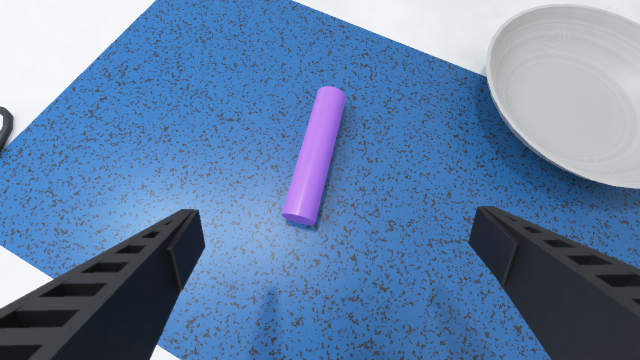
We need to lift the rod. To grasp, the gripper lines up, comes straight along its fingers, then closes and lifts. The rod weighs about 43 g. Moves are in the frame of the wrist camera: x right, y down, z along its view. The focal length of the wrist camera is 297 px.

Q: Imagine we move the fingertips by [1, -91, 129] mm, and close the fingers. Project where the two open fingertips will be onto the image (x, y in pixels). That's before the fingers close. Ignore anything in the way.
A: [267, 89] and [391, 89]

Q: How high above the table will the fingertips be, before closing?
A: 17 mm

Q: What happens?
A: It's held firmly, and lifts cleanly.

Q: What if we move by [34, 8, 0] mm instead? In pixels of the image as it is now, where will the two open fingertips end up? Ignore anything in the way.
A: [294, 249] and [561, 245]

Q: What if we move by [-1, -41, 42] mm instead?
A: [233, 134] and [427, 133]

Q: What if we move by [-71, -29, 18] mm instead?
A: [53, 153] and [288, 152]
